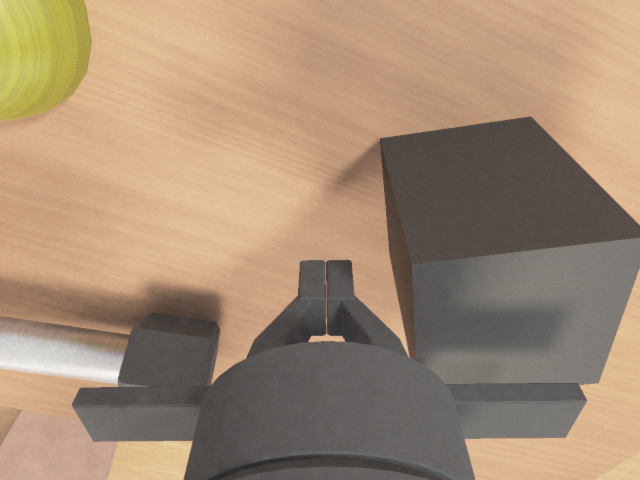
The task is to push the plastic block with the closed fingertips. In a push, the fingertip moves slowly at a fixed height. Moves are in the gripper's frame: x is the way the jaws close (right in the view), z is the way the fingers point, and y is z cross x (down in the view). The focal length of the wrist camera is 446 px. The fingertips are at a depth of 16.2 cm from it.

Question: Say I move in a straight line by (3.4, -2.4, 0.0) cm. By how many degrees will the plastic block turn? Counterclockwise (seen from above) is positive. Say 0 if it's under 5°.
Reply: -24
